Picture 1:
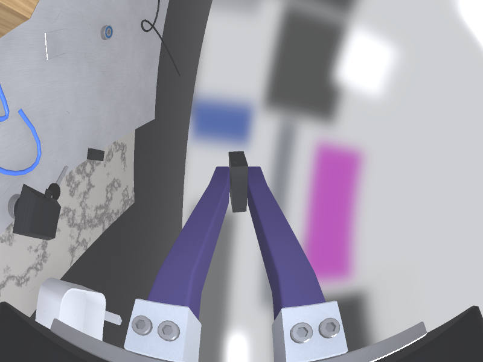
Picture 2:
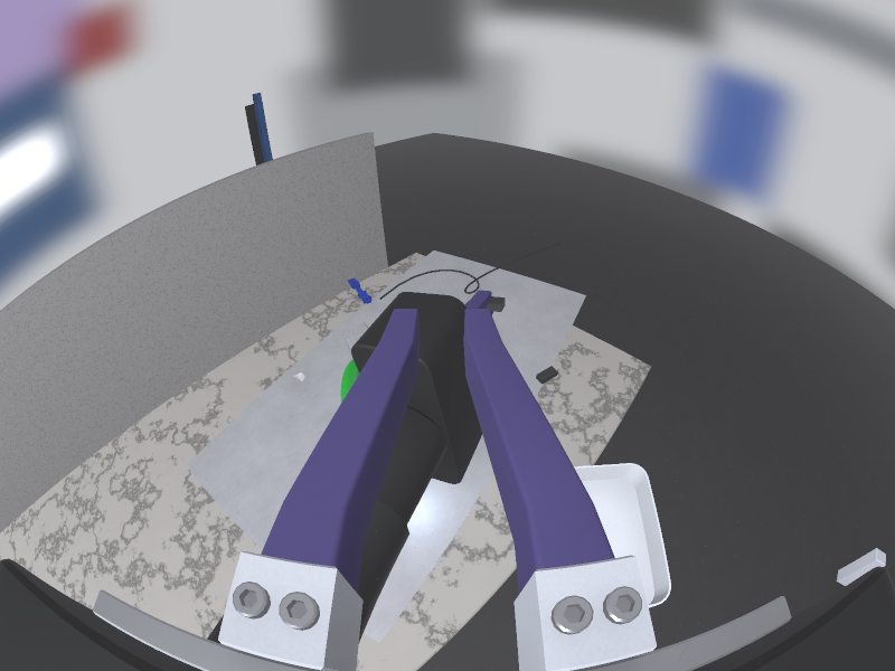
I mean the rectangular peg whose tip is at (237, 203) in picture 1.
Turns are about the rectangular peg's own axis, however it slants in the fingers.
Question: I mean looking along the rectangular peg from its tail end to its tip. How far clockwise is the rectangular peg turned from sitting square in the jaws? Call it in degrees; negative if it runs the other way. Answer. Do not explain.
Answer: -8
